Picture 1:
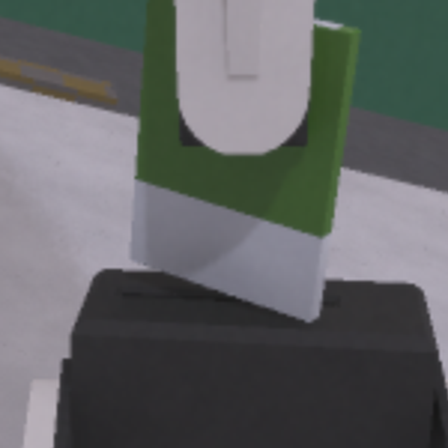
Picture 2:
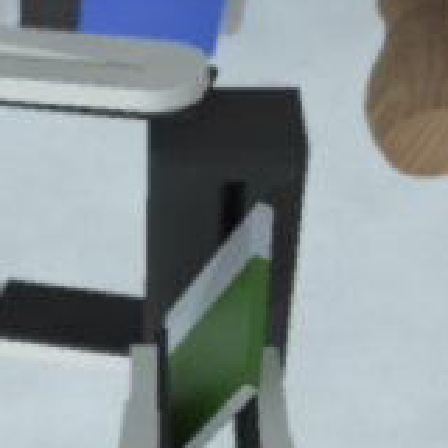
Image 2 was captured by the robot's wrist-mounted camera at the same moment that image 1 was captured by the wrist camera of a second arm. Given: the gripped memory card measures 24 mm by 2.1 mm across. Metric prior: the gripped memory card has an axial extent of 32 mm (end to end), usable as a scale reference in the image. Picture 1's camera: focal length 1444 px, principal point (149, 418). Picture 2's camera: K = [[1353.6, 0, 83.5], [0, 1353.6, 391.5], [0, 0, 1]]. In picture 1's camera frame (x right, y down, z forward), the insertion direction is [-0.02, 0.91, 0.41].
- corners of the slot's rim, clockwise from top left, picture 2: (226, 184), (246, 184), (235, 329), (216, 329)
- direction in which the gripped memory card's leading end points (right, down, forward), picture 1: [-0.07, 0.86, 0.51]
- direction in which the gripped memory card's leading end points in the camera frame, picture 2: [0.14, -0.73, 0.67]
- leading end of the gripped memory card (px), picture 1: (221, 288)
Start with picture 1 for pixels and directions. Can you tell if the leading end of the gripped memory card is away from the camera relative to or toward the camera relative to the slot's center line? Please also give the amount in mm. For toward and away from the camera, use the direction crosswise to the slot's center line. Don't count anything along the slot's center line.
toward, 1.8 mm
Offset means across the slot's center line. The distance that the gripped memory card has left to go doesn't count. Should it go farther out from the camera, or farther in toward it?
Farther out from the camera, 1.8 mm.
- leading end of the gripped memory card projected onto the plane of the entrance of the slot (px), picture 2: (217, 256)
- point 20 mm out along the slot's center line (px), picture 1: (235, 122)
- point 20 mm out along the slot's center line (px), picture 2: (238, 360)
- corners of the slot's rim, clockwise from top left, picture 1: (122, 286), (334, 297), (334, 304), (120, 294)
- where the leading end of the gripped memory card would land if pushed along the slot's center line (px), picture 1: (221, 300)
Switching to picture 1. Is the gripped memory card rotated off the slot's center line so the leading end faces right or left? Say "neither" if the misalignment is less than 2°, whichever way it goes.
left
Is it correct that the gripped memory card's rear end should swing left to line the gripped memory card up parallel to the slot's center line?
yes
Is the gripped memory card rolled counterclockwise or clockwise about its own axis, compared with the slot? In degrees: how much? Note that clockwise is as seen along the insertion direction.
clockwise, 28°
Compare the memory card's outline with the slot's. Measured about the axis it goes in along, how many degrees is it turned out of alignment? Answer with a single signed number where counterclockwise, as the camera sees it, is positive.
-28 degrees
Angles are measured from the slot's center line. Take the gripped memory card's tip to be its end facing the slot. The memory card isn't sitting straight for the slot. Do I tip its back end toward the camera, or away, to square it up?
Away
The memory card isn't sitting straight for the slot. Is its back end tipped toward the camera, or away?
Toward
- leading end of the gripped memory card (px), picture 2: (217, 263)
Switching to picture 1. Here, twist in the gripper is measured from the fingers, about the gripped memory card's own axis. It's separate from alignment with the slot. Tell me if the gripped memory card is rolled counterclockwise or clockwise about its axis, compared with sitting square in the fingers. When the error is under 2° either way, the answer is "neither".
clockwise
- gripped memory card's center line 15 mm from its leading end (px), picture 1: (234, 163)
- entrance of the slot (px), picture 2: (230, 260)
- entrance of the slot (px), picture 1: (227, 295)
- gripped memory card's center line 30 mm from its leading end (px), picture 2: (199, 430)
